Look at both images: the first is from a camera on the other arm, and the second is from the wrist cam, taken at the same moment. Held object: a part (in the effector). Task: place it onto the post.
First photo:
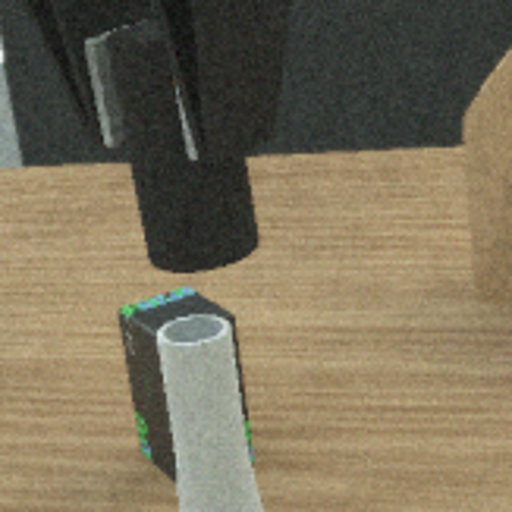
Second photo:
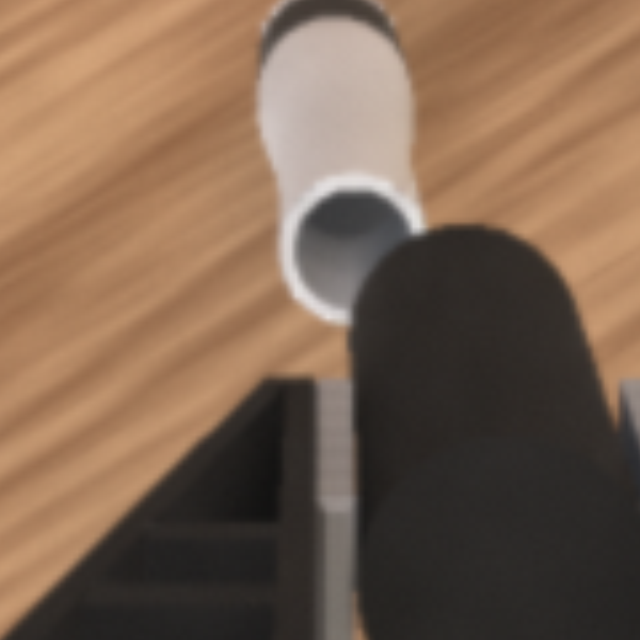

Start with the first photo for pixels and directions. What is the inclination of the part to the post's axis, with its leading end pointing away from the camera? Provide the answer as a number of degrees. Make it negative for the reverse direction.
-0.1
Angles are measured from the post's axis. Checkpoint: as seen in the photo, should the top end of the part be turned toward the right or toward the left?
right
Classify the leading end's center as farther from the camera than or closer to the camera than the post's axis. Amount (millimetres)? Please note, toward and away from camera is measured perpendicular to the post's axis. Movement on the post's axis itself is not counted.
closer, 6.0 mm
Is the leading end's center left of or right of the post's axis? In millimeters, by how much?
right, 3.2 mm
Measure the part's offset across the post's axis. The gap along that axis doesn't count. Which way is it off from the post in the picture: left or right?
Right
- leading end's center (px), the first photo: (204, 251)
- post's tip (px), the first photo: (193, 329)
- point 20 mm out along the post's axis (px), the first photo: (174, 200)
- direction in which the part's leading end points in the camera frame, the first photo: [0.19, 0.92, 0.34]
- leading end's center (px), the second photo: (464, 338)
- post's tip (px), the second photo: (354, 249)
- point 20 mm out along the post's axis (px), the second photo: (367, 354)
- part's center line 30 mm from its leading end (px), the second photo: (506, 574)
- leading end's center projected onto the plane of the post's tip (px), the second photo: (446, 267)
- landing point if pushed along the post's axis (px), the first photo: (217, 343)
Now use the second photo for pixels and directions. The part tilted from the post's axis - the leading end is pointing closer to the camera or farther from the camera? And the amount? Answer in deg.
closer, 1.3°
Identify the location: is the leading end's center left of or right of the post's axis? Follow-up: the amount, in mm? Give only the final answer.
right, 6.3 mm
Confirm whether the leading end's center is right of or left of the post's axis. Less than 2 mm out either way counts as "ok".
right
